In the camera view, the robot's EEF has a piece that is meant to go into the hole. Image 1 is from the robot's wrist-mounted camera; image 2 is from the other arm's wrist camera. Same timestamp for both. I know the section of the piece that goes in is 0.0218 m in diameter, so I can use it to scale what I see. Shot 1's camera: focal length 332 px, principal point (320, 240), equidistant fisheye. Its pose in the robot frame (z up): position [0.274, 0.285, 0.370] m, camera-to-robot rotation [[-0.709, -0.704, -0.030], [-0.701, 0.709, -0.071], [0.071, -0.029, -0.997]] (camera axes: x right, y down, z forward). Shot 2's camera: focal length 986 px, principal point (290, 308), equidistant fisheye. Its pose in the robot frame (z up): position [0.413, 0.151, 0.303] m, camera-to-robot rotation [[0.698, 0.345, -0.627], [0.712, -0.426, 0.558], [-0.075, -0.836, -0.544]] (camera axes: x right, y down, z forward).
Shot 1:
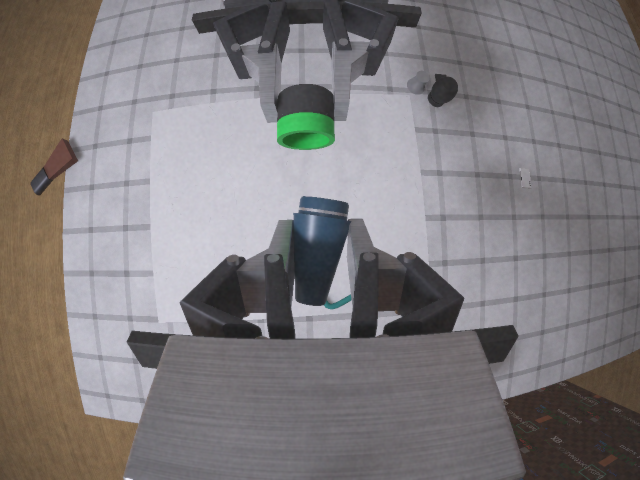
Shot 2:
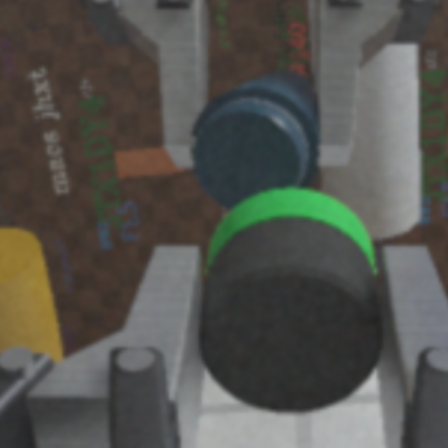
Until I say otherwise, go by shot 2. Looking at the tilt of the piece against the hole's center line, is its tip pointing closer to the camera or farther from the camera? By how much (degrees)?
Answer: 6° closer
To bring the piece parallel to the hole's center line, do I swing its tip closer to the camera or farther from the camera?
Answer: Farther
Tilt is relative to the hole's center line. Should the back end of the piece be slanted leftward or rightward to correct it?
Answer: It should be slanted leftward.
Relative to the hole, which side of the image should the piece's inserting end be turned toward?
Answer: Right
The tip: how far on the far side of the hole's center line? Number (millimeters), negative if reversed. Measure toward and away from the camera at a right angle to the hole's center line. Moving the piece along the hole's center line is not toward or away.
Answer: -4
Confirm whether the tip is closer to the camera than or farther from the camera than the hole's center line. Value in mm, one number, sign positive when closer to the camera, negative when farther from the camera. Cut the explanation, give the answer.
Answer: 4
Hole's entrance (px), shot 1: (305, 140)
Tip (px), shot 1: (325, 199)
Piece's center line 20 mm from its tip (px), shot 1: (318, 244)
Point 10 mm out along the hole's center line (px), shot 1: (305, 160)
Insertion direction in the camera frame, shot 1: [-0.02, -1.00, 0.05]
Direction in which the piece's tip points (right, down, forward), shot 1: [0.14, -0.99, -0.06]
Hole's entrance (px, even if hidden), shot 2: (290, 261)
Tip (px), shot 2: (246, 163)
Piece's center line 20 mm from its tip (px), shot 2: (265, 131)
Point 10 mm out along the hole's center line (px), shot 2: (290, 231)
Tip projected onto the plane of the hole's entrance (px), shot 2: (239, 241)
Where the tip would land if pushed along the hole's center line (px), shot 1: (323, 137)
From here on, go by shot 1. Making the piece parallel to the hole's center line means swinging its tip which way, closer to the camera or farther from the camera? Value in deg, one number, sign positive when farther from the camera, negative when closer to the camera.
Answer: 6
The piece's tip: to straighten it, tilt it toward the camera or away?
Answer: Away, by 6°.
